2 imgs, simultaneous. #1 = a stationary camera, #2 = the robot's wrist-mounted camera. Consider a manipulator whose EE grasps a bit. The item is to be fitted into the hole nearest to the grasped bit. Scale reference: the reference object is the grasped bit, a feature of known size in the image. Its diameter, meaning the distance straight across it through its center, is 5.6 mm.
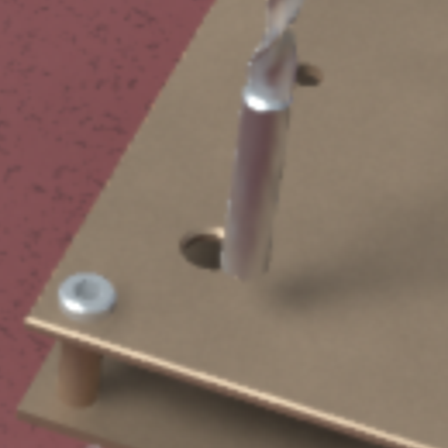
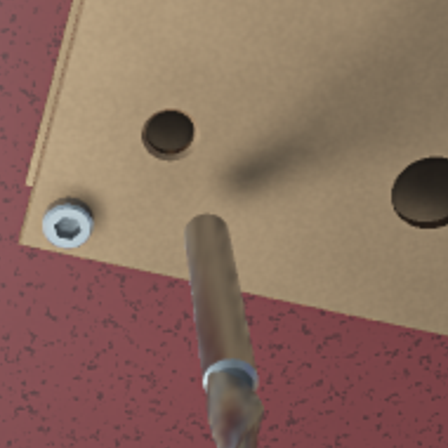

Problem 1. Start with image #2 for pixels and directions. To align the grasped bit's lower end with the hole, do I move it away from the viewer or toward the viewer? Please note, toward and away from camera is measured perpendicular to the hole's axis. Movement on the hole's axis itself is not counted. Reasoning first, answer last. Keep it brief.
Image #2: leading end at [206, 230], hole at [170, 134]
Image #1: leading end at [244, 267], hole at [211, 248]
Let g be the gap along the axis, d the offset away from image #2's camera, and s the offset to the right in image #2
s ≈ 2.6 mm
In image #2 it looks 12.0 mm out along the axis: 0.49 g + 0.87 d - 0.02 s = 12.0
In image #1 it looks -1.7 mm out along the axis: 0.74 g - 0.67 d + 0.09 s = -1.7
Solving: g = 6.6 mm, d = 10.1 mm
Final answer: toward

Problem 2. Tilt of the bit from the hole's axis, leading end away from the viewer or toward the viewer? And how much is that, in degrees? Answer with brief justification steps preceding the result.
Leading end at [206, 230]
30 mm back along its center line: [235, 412]
If it were straight, that would be at [235, 412]
The difference has a component of 0.0 px toward the viewer
At about 8.47 px/mm, that's 0.0 / 8.47 = 0.0 mm
Its tail end leans asin(0.0 / 30) = 0° that way
Final answer: 0°
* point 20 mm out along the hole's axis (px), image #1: [228, 119]
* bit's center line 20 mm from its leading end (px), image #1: [262, 135]
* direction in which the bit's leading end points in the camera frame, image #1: [-0.04, 0.74, 0.67]
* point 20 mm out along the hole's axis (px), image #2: [182, 226]
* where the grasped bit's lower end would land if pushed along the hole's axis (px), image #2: [201, 201]
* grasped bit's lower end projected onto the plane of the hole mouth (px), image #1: [238, 308]
